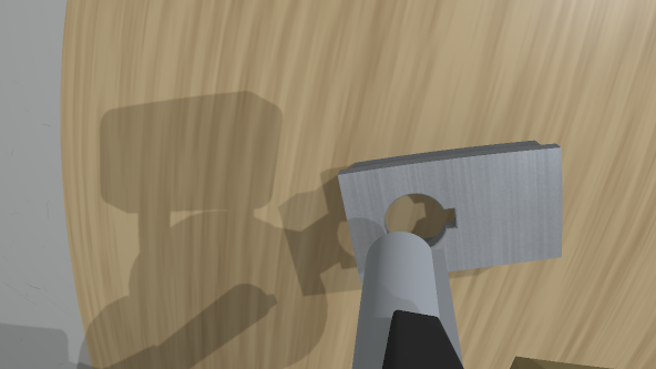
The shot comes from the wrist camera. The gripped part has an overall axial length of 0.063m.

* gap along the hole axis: 30.0 mm
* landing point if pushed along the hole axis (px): (400, 221)
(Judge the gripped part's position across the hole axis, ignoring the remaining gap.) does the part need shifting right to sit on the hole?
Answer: yes
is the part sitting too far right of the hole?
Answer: no
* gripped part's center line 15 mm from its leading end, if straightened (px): (399, 289)
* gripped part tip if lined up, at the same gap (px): (418, 264)
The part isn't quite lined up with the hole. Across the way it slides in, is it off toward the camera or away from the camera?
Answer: toward
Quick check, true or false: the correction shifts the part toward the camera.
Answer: False
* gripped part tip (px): (399, 262)
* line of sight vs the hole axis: 23°
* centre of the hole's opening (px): (415, 223)
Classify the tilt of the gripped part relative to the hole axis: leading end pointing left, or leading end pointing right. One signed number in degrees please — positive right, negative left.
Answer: 0
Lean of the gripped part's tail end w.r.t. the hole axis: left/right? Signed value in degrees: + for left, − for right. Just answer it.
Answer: 0
